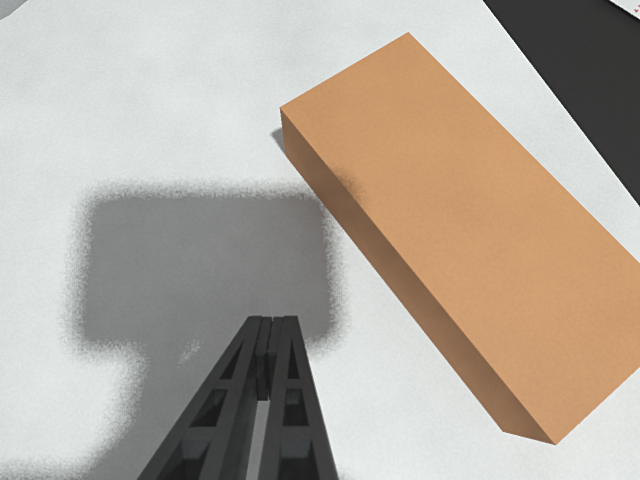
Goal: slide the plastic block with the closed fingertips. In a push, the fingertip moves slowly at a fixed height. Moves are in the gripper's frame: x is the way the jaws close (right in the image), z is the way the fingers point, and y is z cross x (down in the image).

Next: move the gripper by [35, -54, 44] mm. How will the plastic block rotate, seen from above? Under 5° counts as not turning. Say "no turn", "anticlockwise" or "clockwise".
clockwise

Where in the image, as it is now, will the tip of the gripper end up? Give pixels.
[394, 103]

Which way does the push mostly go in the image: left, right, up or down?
up

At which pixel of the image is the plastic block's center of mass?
[453, 222]

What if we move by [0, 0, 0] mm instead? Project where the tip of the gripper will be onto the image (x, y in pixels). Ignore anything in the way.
[273, 338]

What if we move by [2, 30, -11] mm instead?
[282, 464]

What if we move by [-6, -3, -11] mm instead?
[242, 352]
